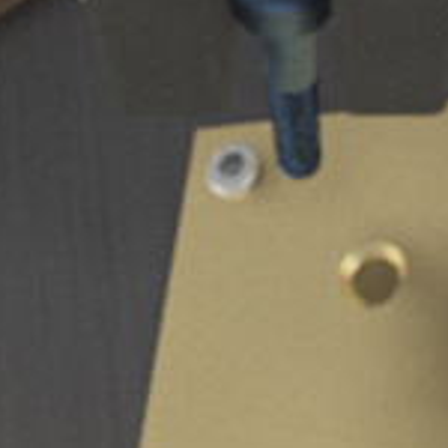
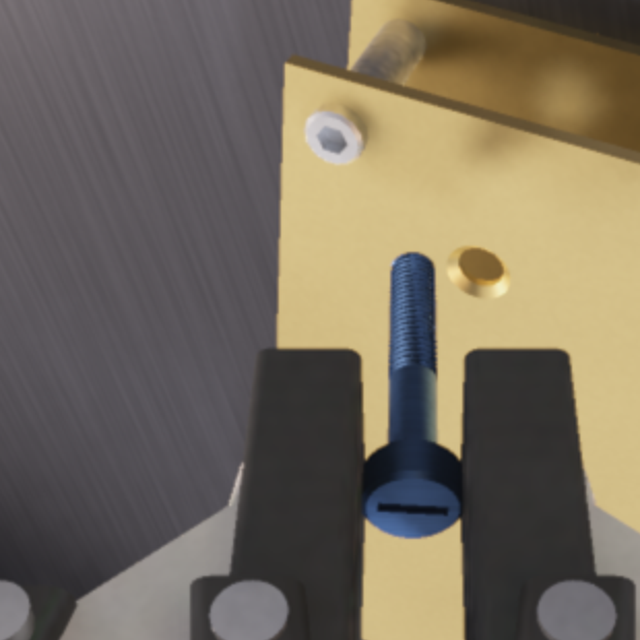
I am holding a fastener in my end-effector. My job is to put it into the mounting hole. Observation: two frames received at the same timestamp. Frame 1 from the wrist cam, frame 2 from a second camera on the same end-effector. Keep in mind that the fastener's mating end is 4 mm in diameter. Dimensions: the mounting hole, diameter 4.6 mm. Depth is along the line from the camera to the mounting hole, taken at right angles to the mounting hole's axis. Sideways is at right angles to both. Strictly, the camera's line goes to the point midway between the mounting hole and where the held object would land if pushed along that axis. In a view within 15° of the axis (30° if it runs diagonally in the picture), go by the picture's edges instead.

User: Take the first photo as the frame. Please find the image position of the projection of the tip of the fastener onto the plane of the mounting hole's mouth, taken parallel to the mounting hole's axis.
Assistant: (339, 209)

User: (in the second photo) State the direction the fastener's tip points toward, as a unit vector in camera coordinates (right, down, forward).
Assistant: [0.00, -0.67, 0.75]

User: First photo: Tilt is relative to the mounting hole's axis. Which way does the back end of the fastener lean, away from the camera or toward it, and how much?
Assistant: Toward the camera, 13 degrees.

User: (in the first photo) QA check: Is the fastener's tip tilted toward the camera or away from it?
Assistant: The tip is tilted 13° away from the camera.

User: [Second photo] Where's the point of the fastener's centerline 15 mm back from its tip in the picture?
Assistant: (412, 392)

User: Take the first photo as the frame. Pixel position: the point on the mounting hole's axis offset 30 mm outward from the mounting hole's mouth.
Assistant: (221, 100)

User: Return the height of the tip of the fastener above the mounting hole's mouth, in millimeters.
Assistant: 9.4

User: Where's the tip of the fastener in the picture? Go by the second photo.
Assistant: (412, 267)

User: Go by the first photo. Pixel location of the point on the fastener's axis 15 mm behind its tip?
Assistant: (290, 62)

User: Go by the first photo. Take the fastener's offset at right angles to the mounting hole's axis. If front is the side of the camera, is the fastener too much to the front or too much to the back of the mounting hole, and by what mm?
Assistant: Too much to the back, 7.6 mm.

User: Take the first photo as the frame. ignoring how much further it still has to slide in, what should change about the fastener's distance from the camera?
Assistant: make it closer

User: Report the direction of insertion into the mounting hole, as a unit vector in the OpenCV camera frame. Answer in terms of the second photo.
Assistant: [0.34, -0.62, 0.71]

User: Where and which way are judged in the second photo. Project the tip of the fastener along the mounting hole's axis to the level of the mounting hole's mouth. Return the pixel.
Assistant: (448, 205)

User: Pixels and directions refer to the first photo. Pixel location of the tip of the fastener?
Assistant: (299, 161)

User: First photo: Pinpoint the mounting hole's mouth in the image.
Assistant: (371, 275)

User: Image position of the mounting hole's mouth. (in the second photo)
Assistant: (478, 272)

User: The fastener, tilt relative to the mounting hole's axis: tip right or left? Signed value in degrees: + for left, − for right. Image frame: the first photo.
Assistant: 16

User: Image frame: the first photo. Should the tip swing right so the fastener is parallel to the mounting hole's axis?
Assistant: Yes

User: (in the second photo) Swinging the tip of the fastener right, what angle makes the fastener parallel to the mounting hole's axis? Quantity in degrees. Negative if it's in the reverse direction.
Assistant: 19

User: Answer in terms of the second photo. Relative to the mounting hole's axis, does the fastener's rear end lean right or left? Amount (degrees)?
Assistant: 19° right
